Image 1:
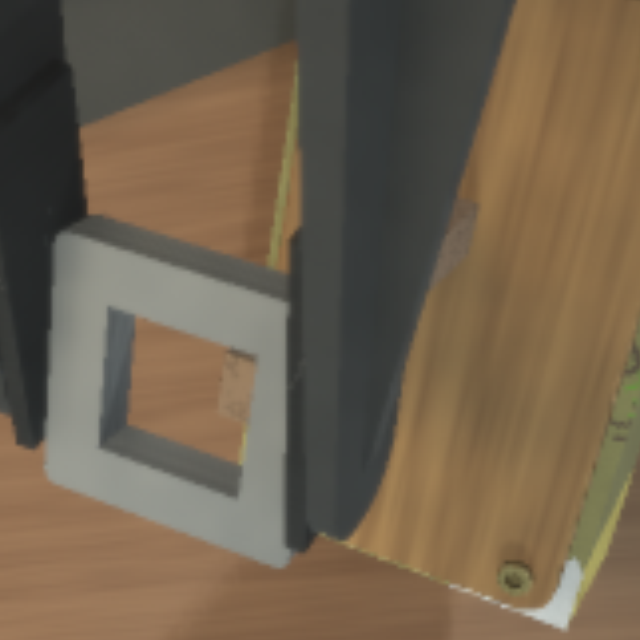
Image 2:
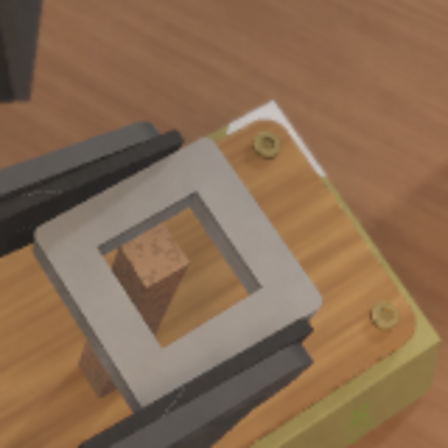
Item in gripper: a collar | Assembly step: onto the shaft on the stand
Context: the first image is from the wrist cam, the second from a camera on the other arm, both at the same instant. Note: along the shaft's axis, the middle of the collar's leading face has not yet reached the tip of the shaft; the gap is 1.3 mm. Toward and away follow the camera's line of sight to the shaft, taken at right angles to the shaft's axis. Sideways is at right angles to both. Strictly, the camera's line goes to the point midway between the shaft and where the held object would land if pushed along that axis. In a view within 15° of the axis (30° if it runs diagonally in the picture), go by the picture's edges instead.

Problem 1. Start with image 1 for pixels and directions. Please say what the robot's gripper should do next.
Move the collar 4 mm toward the bottom of the picture. Then slide it straight on.
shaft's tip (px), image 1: (252, 394)
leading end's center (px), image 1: (202, 380)
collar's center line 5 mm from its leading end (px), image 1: (176, 402)
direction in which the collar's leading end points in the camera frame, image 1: [0.43, -0.46, 0.78]
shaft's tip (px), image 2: (154, 254)
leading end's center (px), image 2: (173, 282)
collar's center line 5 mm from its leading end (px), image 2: (179, 268)
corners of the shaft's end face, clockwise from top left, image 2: (119, 245), (162, 221), (189, 263), (146, 287)
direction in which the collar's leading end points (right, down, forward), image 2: [-0.20, 0.49, 0.85]
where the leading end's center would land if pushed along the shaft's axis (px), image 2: (171, 286)
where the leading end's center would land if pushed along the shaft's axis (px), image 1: (208, 375)
